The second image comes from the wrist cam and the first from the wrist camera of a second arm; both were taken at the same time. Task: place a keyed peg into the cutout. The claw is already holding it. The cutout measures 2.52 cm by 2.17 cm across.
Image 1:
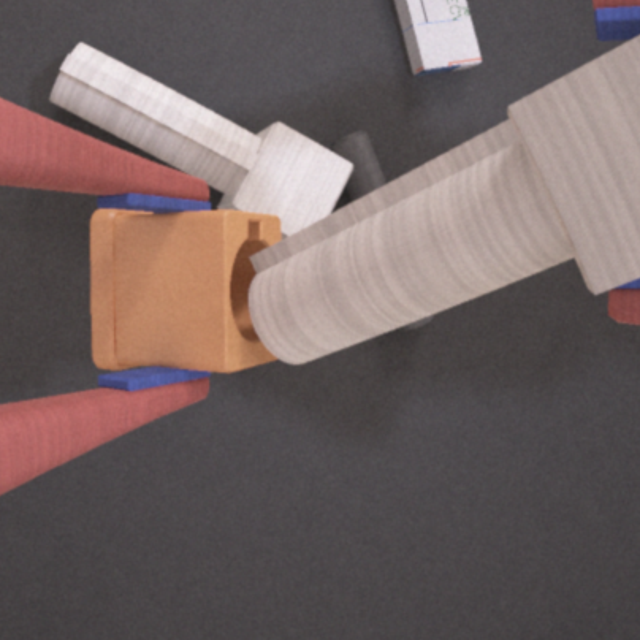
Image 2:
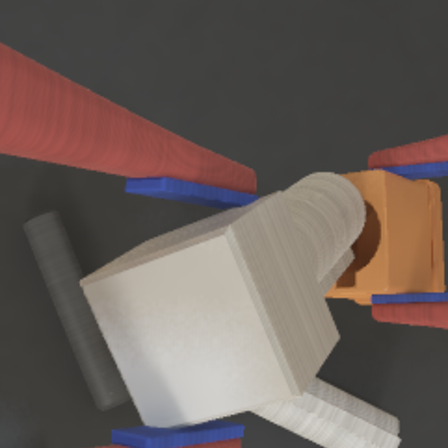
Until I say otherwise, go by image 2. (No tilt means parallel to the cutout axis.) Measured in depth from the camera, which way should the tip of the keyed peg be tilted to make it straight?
Toward the camera

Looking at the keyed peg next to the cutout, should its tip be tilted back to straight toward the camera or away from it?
Its tip should be tilted back toward the camera.

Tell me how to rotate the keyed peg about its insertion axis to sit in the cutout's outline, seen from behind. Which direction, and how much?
Clockwise, 12 degrees

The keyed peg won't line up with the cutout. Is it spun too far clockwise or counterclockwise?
It's spun 12° too far counterclockwise.

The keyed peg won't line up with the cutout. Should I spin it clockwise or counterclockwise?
Spin it 12° clockwise.

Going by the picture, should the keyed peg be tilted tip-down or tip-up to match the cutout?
tip-down

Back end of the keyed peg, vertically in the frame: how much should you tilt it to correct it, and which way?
16°, up

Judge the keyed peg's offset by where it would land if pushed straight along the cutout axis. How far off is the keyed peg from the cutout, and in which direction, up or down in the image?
4.7 mm up

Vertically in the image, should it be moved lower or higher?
Lower

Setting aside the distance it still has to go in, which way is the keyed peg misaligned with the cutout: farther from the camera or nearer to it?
Farther
